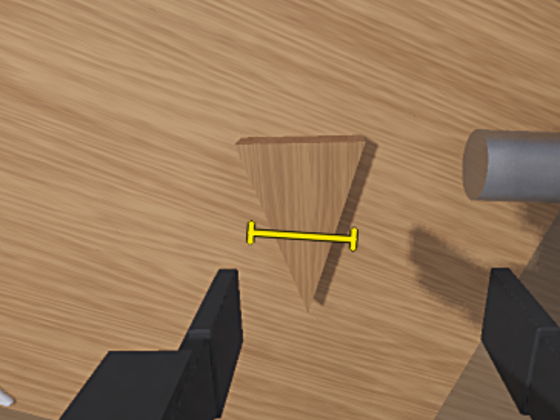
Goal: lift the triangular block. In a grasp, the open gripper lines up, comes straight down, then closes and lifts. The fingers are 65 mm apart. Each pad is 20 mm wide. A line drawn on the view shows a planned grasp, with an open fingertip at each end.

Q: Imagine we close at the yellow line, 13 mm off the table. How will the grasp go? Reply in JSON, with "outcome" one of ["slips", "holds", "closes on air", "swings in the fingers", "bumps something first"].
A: {"outcome": "holds"}
